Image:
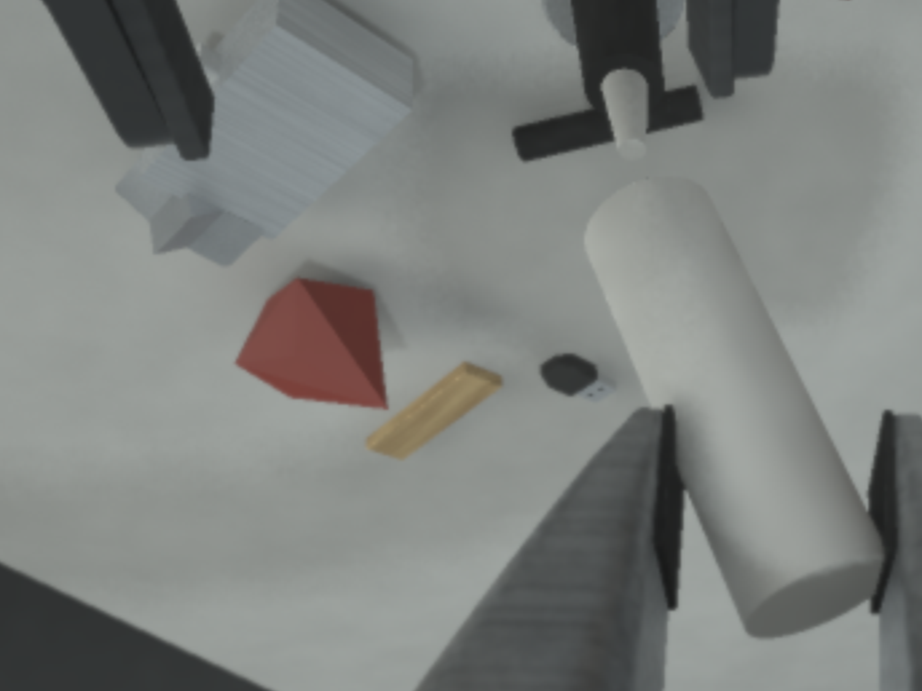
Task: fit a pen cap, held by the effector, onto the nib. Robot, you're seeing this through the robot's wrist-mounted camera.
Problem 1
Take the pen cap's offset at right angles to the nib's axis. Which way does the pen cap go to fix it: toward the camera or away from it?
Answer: Toward the camera, 1.4 mm.

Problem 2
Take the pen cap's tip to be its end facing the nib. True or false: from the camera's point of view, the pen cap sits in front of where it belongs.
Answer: False

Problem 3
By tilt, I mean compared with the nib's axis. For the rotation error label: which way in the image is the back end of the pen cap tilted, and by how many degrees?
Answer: Right, 14°

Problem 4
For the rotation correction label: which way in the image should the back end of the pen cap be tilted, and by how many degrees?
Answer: Left, 14°

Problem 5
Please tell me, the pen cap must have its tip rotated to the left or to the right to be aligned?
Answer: To the right.

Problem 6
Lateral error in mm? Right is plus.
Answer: 0.9 mm
